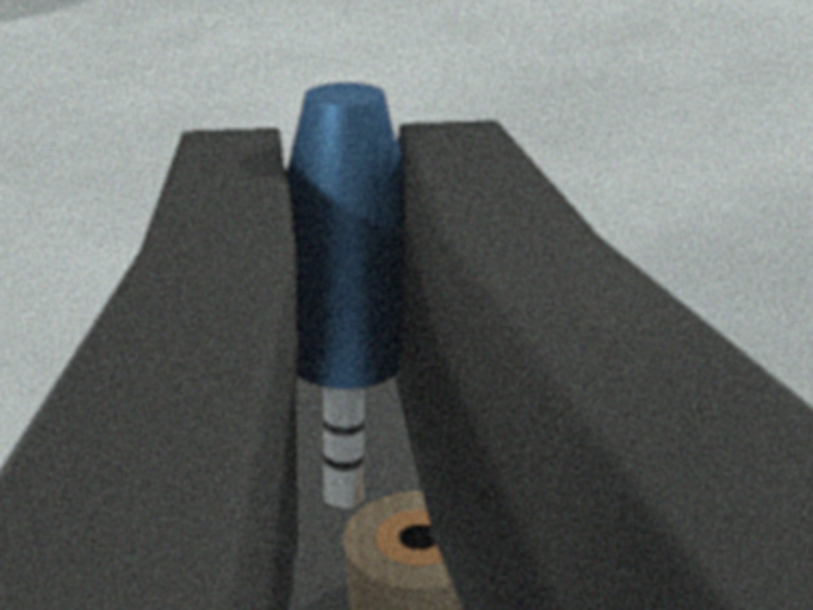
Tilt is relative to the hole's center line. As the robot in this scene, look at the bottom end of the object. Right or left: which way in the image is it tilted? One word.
left
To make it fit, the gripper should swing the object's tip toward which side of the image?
Right
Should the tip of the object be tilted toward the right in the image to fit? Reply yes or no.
yes
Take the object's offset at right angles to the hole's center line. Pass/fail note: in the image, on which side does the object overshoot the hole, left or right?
Left
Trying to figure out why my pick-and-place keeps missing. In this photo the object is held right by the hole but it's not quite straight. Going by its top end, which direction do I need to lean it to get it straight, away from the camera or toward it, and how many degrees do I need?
Toward the camera, 3°
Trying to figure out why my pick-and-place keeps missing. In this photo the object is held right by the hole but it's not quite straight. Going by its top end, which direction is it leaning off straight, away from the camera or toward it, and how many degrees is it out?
Away from the camera, 3°
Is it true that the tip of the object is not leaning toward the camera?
No
